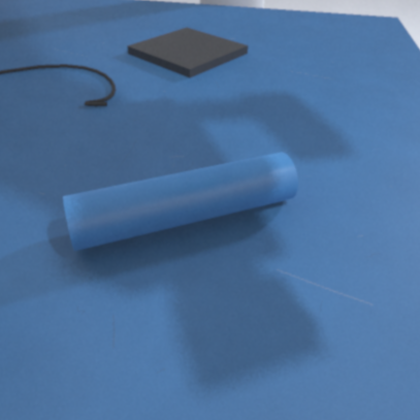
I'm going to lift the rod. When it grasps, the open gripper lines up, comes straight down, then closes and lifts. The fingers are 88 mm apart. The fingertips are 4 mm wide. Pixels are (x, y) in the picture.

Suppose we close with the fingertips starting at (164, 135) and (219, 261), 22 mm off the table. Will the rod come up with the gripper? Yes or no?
No
